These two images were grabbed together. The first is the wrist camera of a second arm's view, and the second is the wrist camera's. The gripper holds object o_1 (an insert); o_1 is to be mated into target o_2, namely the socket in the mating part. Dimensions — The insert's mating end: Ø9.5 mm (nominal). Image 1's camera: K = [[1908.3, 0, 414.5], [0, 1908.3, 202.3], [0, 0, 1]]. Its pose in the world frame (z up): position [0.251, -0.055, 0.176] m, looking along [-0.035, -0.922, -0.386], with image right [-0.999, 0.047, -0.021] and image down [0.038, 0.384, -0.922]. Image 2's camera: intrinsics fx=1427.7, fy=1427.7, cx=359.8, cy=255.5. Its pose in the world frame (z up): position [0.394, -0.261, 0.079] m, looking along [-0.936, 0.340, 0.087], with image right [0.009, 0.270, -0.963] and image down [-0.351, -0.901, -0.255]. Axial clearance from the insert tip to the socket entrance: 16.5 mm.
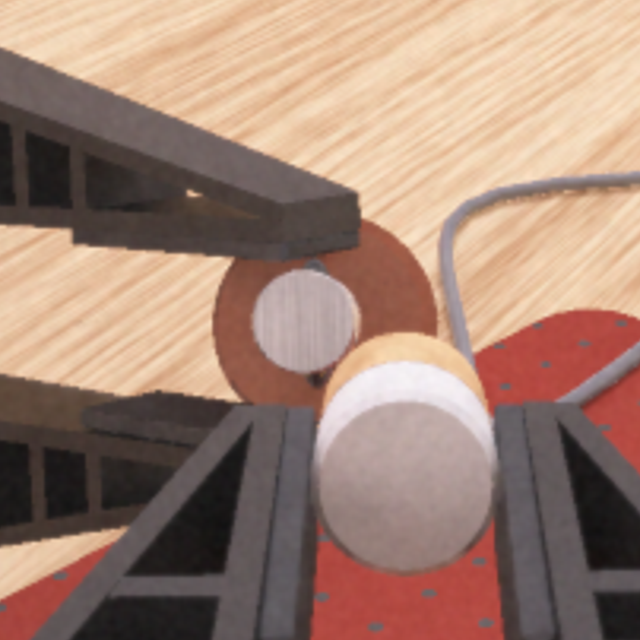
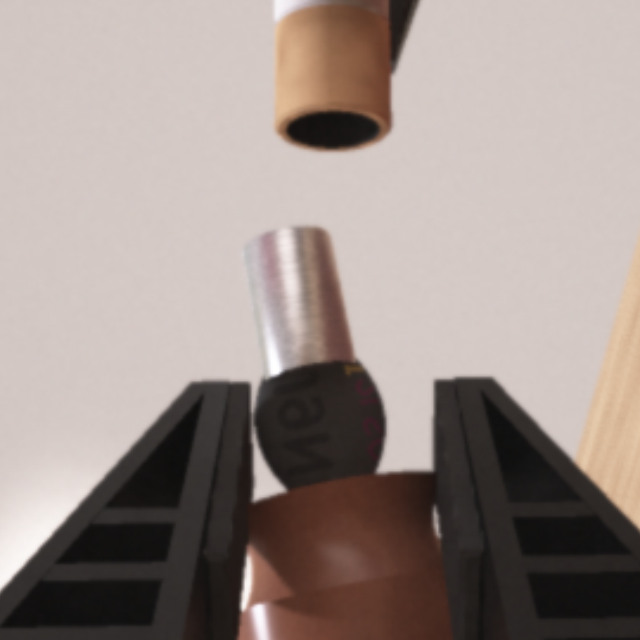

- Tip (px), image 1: (303, 322)
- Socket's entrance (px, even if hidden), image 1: (404, 411)
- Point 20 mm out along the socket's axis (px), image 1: (404, 365)
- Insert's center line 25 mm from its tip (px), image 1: (319, 323)
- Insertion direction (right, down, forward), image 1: [0.01, 0.11, -0.99]
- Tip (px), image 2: (286, 242)
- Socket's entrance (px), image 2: (333, 130)
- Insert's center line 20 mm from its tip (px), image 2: (321, 428)
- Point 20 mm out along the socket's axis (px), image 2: (335, 298)
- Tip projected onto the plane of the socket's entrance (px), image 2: (286, 97)
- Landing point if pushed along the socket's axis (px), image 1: (293, 355)
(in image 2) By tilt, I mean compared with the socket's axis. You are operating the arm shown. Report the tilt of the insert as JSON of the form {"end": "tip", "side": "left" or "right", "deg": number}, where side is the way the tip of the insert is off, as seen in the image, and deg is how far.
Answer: {"end": "tip", "side": "left", "deg": 10}
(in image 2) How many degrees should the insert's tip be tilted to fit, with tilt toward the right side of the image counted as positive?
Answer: 10°
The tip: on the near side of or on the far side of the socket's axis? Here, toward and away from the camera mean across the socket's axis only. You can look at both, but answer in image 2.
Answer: Near side
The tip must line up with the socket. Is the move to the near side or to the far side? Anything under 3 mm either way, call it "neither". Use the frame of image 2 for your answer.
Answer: Far side
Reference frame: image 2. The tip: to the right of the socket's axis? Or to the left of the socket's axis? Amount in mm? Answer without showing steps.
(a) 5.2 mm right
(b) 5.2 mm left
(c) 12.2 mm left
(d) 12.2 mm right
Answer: b
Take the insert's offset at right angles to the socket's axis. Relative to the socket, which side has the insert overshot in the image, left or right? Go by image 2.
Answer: Left
